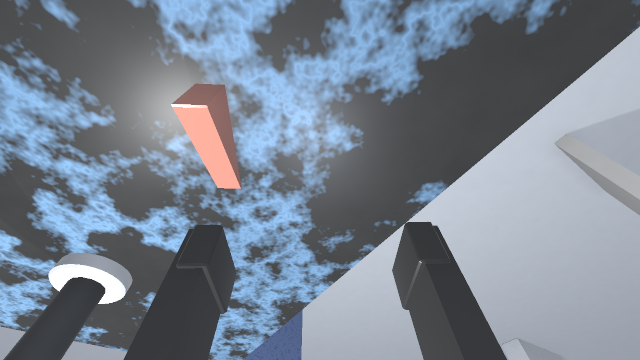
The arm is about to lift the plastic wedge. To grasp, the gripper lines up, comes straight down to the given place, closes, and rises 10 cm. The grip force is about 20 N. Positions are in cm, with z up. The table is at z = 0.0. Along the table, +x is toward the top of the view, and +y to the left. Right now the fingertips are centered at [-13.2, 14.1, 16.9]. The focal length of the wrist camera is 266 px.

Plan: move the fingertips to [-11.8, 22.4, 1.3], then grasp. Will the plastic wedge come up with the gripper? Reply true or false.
true

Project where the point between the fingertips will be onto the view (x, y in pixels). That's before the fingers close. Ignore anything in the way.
[204, 77]

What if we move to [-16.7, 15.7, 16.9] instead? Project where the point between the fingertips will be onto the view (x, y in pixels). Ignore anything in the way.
[276, 306]

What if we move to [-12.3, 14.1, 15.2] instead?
[314, 197]

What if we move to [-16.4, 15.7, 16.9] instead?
[275, 302]
